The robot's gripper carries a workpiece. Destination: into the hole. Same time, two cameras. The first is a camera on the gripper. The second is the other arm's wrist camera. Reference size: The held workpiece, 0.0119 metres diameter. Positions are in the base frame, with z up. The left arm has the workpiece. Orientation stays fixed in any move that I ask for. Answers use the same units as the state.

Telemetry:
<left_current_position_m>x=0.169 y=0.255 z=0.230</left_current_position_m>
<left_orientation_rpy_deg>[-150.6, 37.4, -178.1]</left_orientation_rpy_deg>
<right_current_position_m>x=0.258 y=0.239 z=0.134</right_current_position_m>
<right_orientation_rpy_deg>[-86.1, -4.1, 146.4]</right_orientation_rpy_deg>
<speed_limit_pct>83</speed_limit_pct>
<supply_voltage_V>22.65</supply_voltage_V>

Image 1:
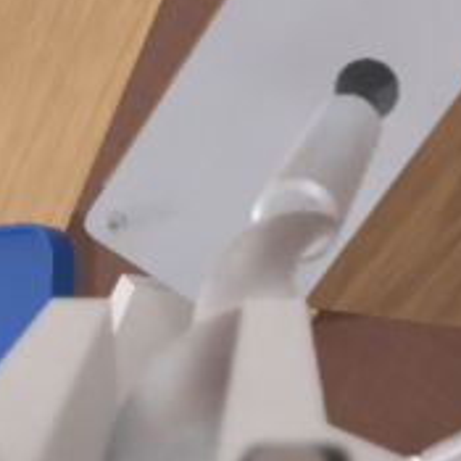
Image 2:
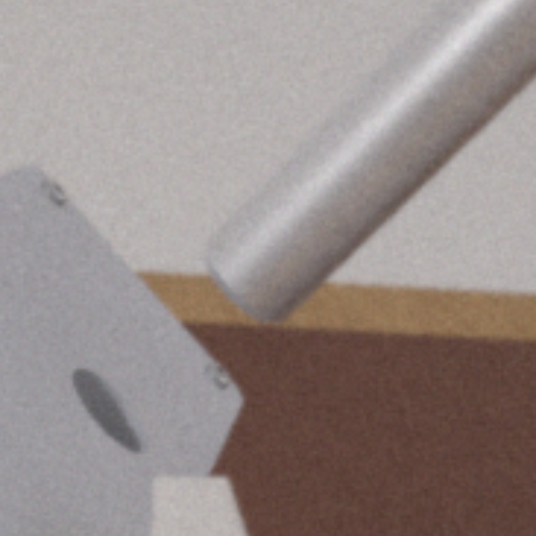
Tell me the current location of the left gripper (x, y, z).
x=0.169 y=0.255 z=0.230
